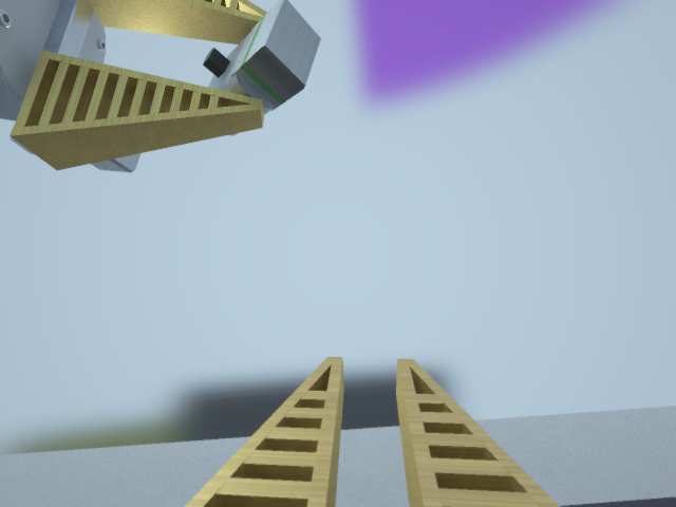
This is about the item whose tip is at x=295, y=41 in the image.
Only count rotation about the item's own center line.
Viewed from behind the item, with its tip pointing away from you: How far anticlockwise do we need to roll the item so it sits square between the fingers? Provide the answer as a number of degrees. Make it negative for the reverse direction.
-10
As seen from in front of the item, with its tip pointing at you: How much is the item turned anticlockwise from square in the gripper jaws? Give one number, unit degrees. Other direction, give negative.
-10
